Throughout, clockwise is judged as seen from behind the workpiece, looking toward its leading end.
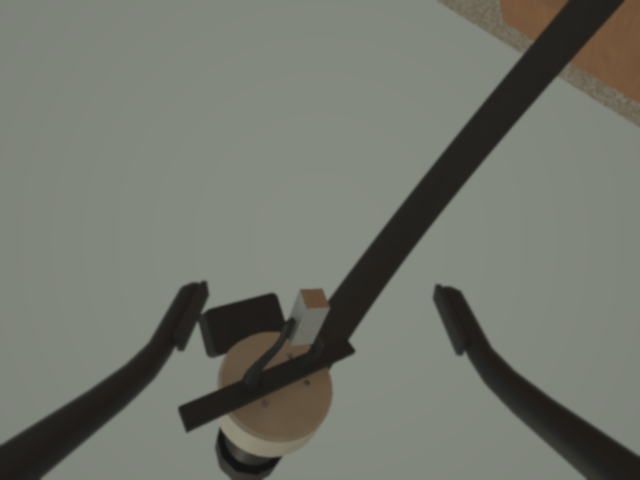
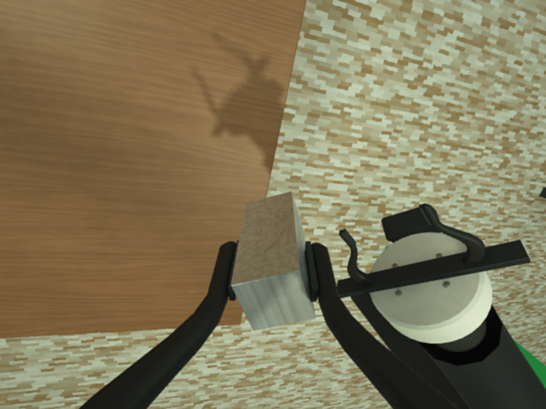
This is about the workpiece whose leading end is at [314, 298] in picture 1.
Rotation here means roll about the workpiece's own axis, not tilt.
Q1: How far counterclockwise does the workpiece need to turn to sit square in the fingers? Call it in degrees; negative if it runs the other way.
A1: -17
